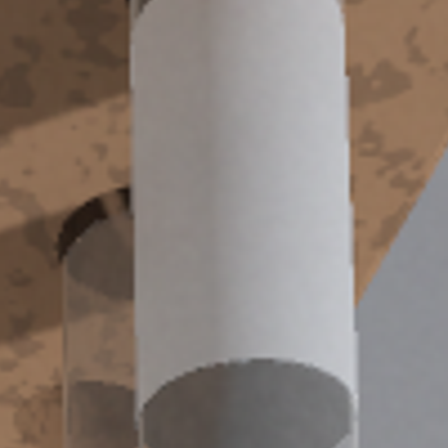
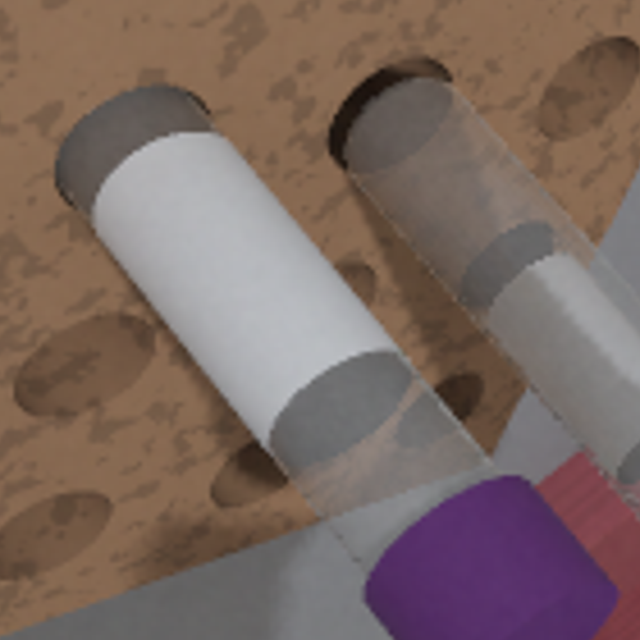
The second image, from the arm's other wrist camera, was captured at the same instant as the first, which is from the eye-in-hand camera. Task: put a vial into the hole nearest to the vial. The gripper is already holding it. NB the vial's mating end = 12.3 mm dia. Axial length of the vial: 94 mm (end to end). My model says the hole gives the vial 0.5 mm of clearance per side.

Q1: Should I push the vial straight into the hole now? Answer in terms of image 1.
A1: Yes. It's lined up and straight, so push it straight in.
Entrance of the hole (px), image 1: (145, 245)
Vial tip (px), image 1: (144, 260)
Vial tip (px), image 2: (399, 127)
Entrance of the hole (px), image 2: (391, 117)
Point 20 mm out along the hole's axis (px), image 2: (526, 274)
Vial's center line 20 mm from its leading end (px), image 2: (534, 284)
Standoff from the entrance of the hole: 1 mm
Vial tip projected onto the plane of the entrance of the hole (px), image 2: (391, 118)
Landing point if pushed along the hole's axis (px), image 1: (143, 245)
